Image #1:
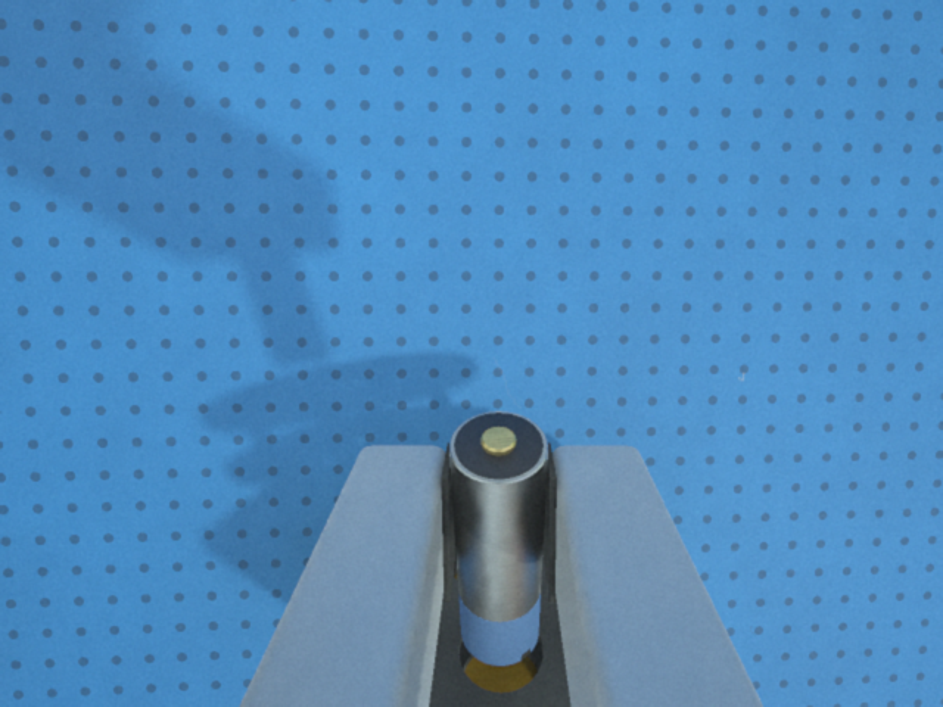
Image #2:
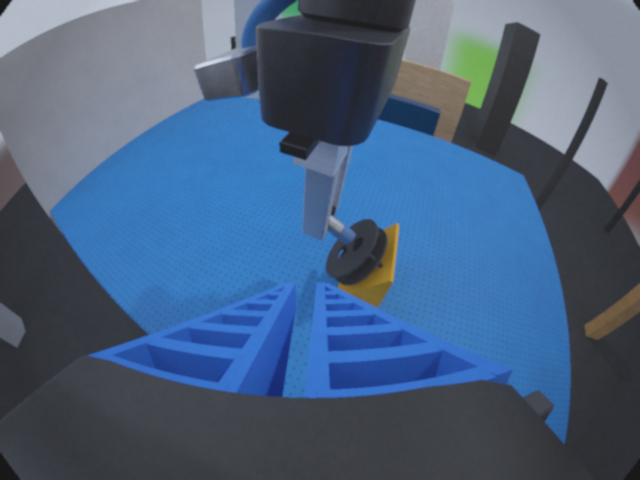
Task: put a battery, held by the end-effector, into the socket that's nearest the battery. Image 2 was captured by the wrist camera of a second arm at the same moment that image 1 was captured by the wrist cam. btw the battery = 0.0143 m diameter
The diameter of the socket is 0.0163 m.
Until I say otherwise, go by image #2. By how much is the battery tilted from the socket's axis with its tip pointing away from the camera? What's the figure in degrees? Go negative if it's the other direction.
-4
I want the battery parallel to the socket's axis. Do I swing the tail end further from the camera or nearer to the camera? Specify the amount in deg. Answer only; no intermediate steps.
4° nearer
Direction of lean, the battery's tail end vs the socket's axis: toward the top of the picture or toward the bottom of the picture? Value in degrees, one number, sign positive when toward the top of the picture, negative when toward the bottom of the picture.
-3
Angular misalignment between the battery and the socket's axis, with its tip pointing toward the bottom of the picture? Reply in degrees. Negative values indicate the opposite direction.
-3
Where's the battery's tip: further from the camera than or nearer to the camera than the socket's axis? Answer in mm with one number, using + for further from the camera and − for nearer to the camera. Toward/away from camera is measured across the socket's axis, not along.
-0.3
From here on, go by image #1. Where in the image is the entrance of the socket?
(500, 650)
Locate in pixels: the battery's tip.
(499, 630)
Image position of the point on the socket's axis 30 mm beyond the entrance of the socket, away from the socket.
(500, 571)
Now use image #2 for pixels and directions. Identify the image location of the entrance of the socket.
(356, 244)
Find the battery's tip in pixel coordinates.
(350, 238)
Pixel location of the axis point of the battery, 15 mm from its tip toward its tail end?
(338, 229)
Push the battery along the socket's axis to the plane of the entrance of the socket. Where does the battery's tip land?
(357, 244)
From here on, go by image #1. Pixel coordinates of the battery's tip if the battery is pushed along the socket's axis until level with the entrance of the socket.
(500, 651)
